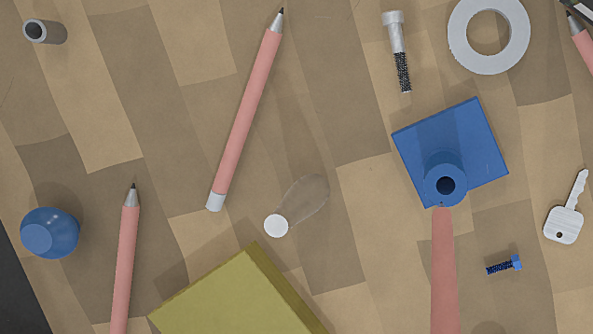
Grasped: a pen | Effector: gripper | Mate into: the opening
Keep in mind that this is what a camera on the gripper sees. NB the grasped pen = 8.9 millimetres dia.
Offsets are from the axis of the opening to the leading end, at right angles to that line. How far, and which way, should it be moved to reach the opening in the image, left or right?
2.4 mm right

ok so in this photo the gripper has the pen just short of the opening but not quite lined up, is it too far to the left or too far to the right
too far to the left

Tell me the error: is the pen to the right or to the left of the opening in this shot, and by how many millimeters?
To the left, 2.4 millimeters

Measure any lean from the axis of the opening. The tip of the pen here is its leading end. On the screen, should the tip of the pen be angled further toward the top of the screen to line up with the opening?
No

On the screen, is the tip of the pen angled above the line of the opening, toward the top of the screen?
Yes

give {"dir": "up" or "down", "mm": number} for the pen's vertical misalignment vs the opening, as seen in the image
{"dir": "down", "mm": 4.5}

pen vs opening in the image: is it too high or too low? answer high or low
low

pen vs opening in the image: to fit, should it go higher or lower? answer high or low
high
